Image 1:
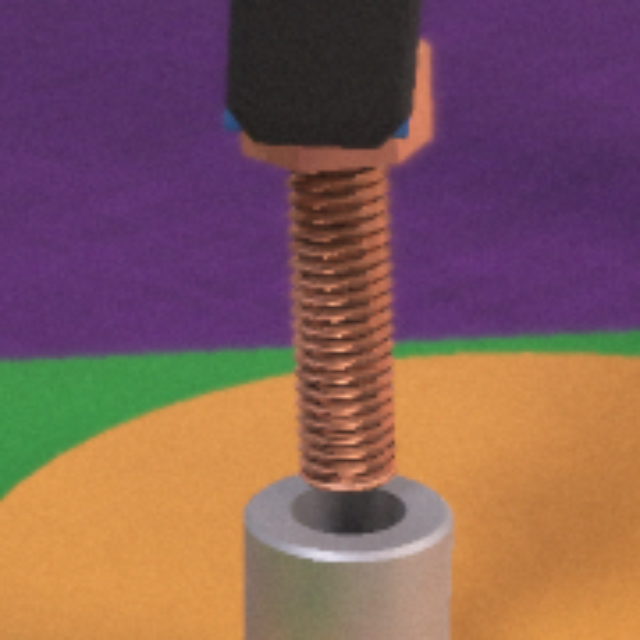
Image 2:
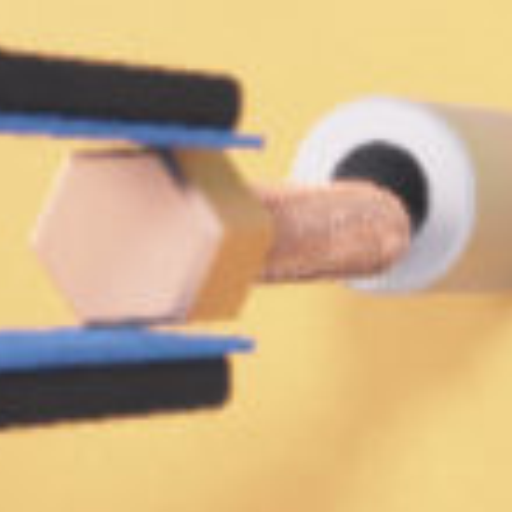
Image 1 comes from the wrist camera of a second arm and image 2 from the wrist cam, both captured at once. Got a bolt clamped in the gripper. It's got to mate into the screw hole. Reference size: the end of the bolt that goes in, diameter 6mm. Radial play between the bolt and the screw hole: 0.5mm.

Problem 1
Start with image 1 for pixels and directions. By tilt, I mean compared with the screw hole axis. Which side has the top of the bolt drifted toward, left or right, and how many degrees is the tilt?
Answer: Left, 3°
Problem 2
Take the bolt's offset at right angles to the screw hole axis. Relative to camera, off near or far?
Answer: Far
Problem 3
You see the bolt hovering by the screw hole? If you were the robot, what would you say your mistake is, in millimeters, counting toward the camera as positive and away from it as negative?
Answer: -2.2 mm
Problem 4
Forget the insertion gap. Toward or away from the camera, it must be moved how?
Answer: Toward the camera
